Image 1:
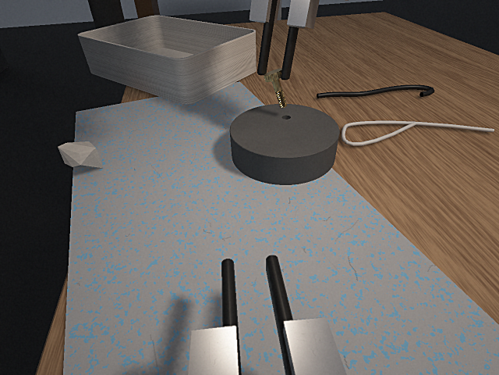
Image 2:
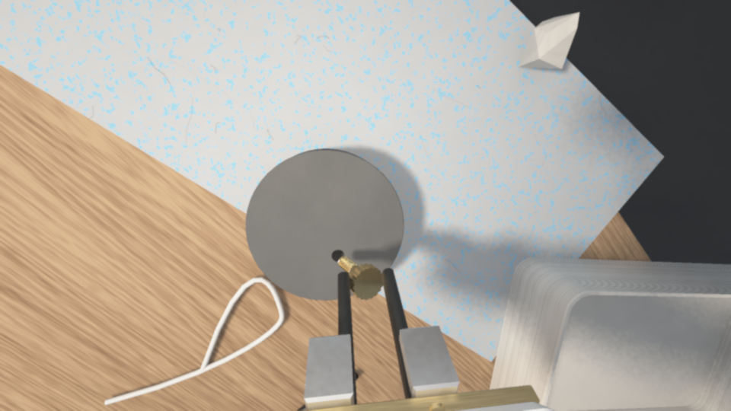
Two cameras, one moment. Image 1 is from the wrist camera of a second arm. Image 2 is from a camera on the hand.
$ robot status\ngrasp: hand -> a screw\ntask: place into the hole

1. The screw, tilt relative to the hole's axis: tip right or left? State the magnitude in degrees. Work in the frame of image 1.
Right, 19.0°

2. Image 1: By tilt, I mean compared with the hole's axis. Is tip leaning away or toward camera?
toward

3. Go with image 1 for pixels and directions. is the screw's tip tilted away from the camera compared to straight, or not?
no

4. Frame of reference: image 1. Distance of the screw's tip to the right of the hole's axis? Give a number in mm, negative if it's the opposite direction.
-3.1

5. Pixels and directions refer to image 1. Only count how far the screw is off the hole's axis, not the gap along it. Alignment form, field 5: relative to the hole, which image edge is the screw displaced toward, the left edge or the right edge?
Left edge

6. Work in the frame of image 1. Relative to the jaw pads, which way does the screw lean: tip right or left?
Right

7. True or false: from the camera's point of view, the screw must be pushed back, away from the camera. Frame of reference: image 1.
False

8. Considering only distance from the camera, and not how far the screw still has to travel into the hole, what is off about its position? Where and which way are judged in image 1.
It is too far from the camera
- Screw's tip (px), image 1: x=283, y=106
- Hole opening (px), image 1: x=286, y=117
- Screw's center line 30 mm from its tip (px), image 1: x=274, y=77
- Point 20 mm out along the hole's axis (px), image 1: x=287, y=98
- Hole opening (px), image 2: x=338, y=255
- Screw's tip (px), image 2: x=343, y=261
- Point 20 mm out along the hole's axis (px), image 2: x=338, y=268
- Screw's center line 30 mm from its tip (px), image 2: x=364, y=280
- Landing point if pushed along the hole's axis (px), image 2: x=342, y=255
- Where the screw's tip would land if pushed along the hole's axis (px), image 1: x=283, y=116
